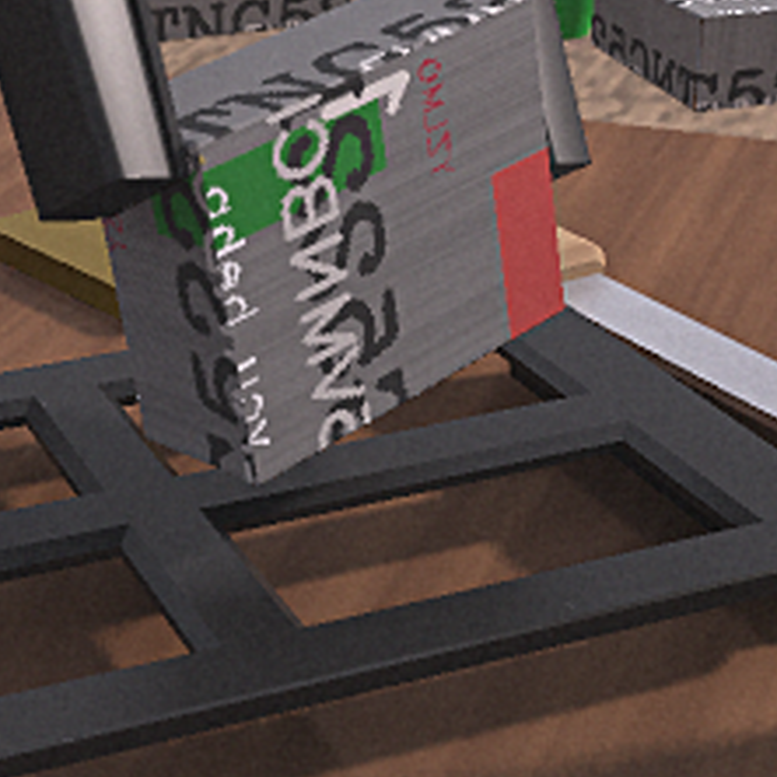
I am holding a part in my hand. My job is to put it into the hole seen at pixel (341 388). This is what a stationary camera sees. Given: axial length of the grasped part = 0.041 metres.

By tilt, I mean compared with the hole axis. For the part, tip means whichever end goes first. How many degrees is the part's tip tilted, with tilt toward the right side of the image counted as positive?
9°
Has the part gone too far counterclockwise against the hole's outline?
Yes
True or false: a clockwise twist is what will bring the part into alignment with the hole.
True
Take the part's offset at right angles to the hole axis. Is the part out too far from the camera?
No
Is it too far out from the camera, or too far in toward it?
Too far in toward the camera, 26.8 mm.
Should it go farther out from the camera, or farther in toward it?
Farther out from the camera, 26.8 mm.
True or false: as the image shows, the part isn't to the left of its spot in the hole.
True
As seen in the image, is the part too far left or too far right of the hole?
Too far right
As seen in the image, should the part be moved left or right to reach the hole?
Left
